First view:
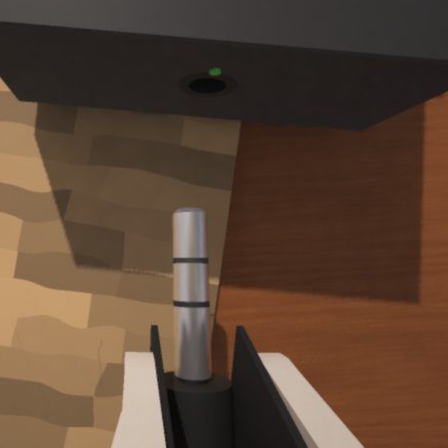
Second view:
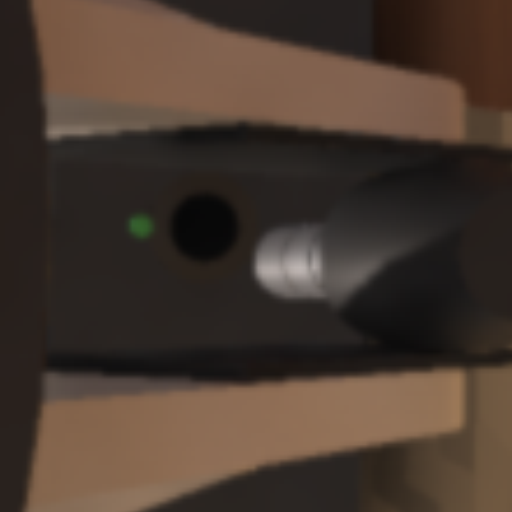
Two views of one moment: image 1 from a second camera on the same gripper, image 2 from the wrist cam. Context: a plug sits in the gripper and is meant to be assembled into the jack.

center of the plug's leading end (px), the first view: [189, 209]
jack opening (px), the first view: [207, 85]
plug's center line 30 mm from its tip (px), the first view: [193, 380]
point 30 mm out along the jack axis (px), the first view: [195, 240]
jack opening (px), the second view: [204, 227]
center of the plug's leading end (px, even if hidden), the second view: [288, 261]
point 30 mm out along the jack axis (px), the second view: [320, 246]
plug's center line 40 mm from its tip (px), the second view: [454, 256]
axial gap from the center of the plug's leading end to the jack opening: 24 mm
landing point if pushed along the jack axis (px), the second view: [197, 244]
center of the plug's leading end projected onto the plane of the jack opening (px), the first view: [199, 83]
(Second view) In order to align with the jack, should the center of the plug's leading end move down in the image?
no
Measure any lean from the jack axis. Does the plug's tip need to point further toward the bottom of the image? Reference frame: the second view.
No
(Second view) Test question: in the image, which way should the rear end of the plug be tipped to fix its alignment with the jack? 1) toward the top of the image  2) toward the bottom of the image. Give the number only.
2
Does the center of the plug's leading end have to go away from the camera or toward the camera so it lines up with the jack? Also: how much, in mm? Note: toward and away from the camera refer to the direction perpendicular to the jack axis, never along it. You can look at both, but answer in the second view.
0 mm
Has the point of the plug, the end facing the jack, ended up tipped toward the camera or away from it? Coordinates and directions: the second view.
Away from it
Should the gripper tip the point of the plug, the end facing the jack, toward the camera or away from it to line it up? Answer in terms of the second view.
Toward the camera
